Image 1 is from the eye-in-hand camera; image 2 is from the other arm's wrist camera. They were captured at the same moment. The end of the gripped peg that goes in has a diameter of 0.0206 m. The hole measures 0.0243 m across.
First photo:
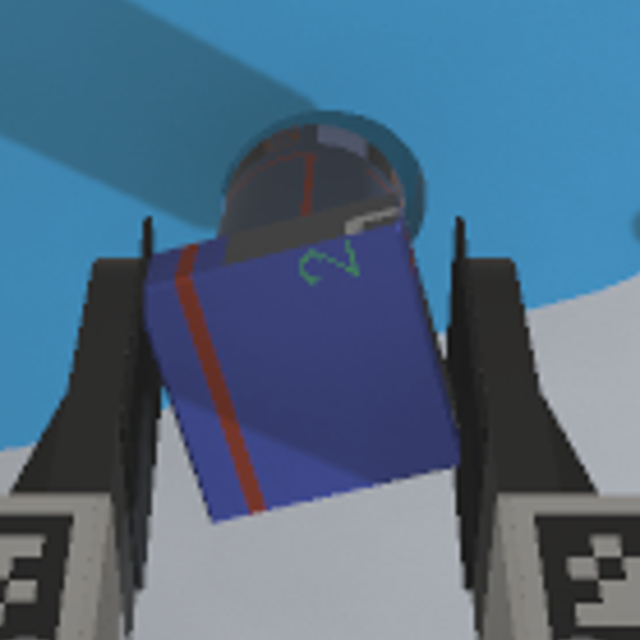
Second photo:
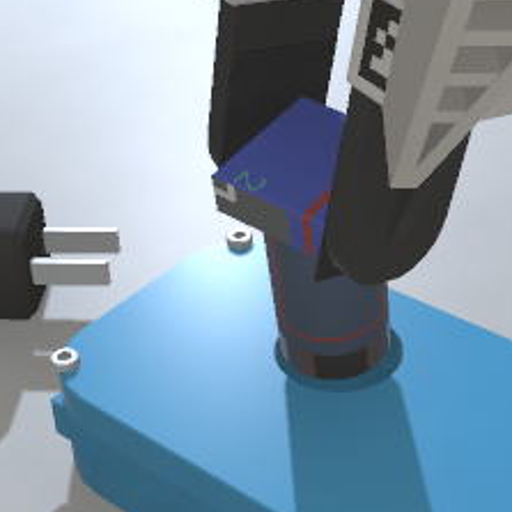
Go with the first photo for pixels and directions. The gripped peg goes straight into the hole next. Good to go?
No. Swing the gripped peg's tail end 4° to the right and 9° further from the camera, pivoting on its tip. Move the gripped peg 1.6 mm further from the camera. Then push it straight in.

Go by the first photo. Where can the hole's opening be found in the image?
[323, 203]

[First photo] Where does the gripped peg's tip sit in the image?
[315, 205]

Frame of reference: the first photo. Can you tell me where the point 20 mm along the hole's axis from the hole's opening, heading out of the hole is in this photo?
[338, 293]

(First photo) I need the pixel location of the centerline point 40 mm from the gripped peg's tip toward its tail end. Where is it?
[303, 352]

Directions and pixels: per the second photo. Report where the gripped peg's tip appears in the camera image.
[335, 344]

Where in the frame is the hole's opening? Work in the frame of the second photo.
[338, 350]

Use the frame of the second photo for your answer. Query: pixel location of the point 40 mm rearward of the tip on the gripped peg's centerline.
[317, 184]

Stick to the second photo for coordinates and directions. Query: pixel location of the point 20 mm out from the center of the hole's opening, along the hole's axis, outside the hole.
[336, 263]

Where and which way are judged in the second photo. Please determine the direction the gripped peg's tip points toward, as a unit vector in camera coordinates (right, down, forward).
[0.16, 0.72, 0.68]

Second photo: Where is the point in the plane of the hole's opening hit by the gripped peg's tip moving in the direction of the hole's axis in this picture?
[335, 356]

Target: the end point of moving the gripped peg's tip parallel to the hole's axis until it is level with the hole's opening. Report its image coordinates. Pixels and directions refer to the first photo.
[313, 193]
